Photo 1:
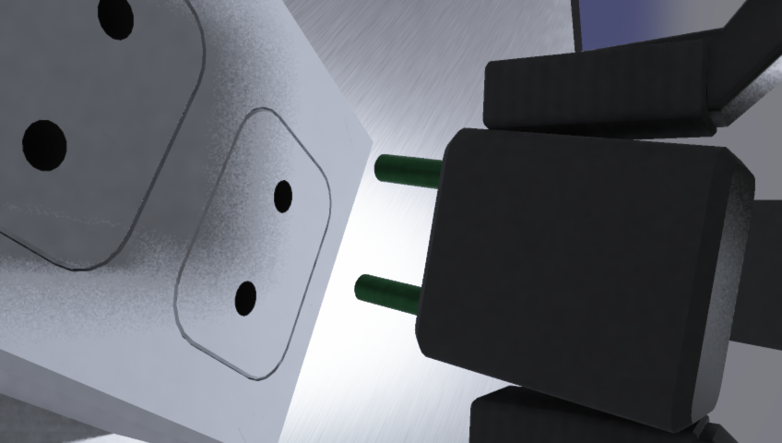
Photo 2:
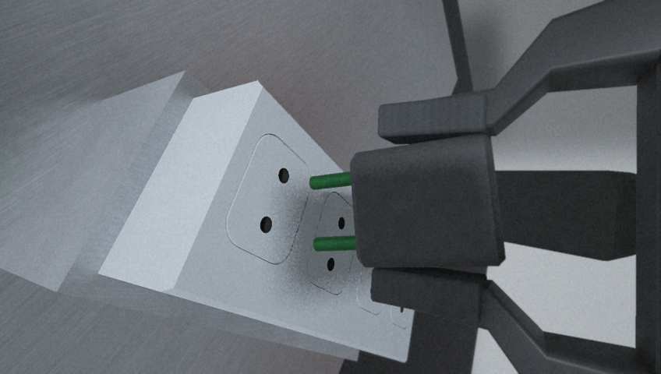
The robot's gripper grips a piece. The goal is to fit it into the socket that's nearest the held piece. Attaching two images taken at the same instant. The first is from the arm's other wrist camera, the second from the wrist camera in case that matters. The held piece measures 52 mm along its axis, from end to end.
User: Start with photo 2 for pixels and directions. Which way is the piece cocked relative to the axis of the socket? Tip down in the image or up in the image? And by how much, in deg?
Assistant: Down, 6 degrees
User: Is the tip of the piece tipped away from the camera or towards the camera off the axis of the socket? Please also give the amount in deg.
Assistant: Towards, 10 degrees
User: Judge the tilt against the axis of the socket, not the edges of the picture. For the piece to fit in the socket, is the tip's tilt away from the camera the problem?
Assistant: No
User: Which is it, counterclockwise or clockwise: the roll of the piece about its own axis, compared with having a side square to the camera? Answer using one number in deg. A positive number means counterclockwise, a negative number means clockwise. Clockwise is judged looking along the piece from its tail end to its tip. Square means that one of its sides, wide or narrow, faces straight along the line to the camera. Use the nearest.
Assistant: -2
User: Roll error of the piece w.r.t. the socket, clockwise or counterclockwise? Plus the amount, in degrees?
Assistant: Counterclockwise, 25 degrees
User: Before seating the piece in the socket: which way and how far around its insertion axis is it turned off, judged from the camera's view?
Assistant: counterclockwise 25°
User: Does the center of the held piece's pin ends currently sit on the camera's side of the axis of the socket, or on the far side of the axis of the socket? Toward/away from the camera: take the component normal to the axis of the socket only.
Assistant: Camera's side
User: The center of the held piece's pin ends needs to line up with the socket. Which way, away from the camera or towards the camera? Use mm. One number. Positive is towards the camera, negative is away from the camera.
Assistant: -1.9
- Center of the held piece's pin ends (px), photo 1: (370, 227)
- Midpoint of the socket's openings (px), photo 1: (265, 245)
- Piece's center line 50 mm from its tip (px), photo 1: (709, 290)
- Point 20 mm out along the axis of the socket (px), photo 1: (372, 255)
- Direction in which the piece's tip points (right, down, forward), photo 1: [-0.80, -0.14, 0.58]
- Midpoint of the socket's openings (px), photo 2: (275, 199)
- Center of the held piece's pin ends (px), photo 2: (313, 213)
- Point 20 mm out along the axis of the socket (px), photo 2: (321, 199)
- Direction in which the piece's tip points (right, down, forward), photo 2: [-0.91, 0.11, 0.40]
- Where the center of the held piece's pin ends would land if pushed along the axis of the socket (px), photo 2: (270, 212)
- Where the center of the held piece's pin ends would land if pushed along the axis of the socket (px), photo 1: (274, 220)
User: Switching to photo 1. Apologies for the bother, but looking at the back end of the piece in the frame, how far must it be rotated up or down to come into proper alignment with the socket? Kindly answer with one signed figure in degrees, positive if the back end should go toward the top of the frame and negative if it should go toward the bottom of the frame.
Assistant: +5°
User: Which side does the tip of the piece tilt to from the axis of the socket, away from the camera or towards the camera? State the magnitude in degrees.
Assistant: Away, 10 degrees
